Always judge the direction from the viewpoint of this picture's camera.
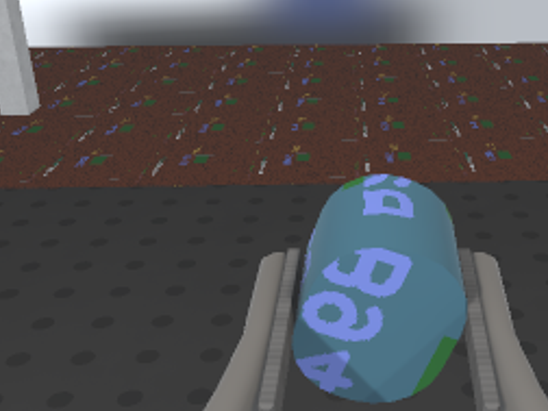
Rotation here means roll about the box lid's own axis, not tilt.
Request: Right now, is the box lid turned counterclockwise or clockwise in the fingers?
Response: clockwise
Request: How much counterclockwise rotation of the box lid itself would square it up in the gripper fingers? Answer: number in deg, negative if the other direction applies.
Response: 21
